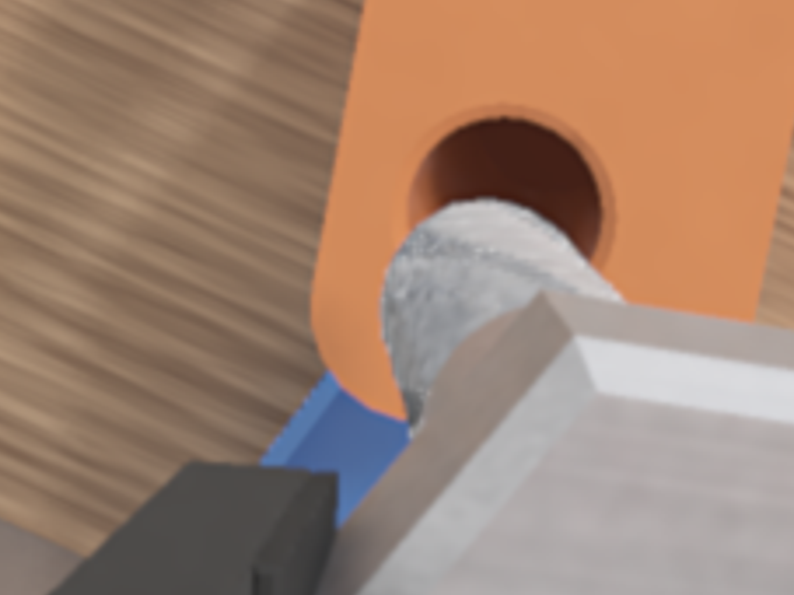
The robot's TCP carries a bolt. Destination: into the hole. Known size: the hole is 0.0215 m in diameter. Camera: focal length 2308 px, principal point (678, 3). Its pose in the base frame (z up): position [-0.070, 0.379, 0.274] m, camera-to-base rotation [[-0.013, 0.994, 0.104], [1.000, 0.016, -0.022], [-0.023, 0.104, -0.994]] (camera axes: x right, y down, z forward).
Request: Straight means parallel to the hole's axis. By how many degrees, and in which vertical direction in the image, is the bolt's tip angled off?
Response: 4° down

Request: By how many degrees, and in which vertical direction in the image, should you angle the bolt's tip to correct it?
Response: 4° up

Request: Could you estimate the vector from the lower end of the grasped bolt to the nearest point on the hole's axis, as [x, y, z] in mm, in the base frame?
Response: [-2.1, -1.0, 0.0]

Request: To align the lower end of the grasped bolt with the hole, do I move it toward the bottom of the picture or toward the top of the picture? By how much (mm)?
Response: Up, 2.1 mm

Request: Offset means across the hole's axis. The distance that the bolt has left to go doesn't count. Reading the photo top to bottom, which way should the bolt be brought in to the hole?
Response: Toward the top

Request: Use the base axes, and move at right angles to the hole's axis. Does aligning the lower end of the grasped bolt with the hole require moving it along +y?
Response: No

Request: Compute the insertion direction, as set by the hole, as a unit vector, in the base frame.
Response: [0.00, 0.00, -1.00]

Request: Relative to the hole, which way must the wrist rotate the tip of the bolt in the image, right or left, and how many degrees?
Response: Right, 11 degrees

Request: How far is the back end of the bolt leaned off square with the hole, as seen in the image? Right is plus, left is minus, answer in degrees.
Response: 11°

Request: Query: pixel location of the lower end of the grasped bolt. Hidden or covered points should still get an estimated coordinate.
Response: (481, 301)

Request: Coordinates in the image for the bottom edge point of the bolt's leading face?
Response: (483, 395)

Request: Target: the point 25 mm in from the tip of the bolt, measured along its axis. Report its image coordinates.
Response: (508, 348)

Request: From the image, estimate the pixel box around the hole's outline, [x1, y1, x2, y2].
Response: [404, 118, 601, 313]

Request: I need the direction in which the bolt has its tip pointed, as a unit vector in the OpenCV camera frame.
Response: [-0.17, -0.03, 0.98]

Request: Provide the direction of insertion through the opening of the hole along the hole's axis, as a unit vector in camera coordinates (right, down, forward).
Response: [0.02, -0.10, 0.99]

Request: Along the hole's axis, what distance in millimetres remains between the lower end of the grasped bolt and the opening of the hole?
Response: Hard to tell when looking along the axis: probably 23 to 49 mm. A side view would settle it.

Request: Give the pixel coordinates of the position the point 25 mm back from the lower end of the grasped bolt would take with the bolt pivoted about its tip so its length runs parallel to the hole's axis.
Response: (450, 370)

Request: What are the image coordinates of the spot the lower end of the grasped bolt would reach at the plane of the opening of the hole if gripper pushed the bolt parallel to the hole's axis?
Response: (512, 235)

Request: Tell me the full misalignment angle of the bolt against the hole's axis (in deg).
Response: 12 deg
